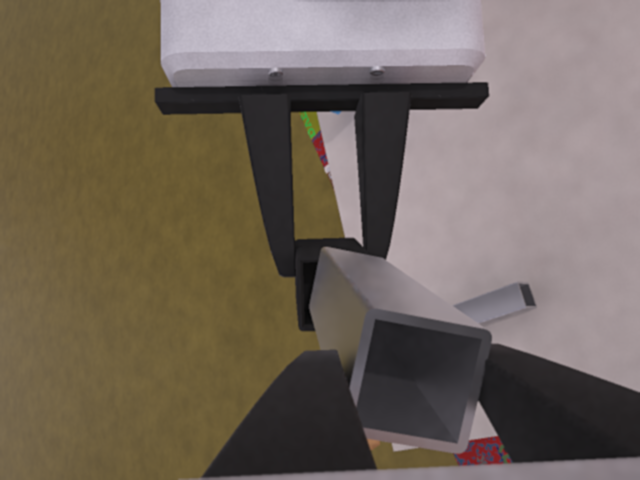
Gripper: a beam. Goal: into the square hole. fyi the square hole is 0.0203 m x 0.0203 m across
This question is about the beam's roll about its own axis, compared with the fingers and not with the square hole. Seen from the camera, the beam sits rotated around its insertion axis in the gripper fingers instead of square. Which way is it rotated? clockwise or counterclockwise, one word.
clockwise
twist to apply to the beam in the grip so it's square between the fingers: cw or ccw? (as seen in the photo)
ccw
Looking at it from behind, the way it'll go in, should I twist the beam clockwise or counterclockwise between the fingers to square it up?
counterclockwise
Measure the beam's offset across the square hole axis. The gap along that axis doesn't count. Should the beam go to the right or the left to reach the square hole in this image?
The left
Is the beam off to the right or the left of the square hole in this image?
The right
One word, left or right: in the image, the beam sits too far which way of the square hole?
right
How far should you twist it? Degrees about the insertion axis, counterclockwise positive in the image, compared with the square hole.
+13.1
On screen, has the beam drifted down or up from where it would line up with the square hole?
Up
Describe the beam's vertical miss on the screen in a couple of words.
Too far up
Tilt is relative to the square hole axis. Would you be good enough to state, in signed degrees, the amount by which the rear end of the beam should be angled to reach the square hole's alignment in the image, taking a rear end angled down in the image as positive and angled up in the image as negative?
+2.3°
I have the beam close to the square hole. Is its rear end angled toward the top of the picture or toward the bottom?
Top
